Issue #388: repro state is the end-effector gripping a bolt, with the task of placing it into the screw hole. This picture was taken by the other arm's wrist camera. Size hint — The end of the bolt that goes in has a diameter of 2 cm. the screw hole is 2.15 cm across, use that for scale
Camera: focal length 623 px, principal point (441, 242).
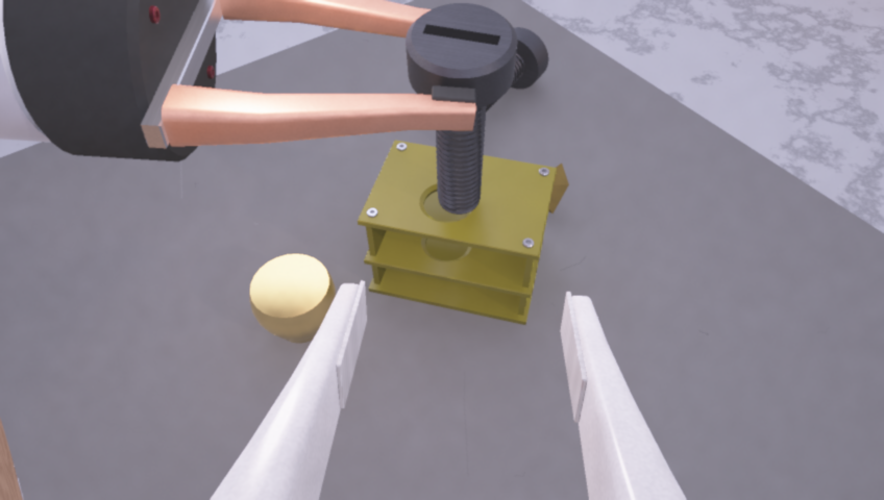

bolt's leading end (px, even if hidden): (459, 198)
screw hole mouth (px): (446, 201)
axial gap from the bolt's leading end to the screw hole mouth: 1.2 mm
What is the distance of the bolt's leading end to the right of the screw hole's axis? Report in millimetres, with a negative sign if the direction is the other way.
5.6
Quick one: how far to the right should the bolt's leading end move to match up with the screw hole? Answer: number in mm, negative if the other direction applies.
-5.6
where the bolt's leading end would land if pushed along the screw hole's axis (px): (459, 200)
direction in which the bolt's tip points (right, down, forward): [0.01, 0.54, 0.84]
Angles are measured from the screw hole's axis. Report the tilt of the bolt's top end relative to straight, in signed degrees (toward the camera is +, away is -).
+7°
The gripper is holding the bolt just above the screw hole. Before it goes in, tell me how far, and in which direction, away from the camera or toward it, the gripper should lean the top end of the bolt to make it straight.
7 degrees, away from the camera
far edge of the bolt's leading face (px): (459, 182)
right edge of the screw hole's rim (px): (470, 202)
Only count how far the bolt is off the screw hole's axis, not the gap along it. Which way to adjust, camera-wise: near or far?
Near.
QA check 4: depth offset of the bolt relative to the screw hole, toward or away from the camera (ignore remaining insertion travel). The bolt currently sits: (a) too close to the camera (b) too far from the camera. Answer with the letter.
b
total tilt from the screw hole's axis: 7°
